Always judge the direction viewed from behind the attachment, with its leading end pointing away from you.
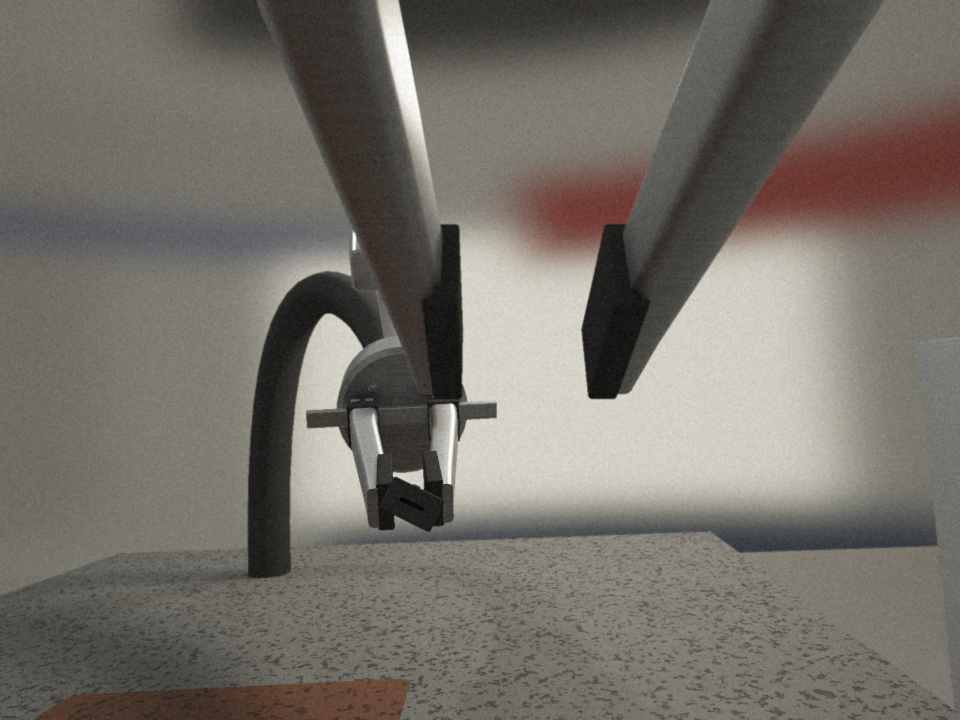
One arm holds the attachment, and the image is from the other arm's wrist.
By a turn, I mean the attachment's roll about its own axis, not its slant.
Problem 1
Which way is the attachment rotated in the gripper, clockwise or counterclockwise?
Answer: counterclockwise
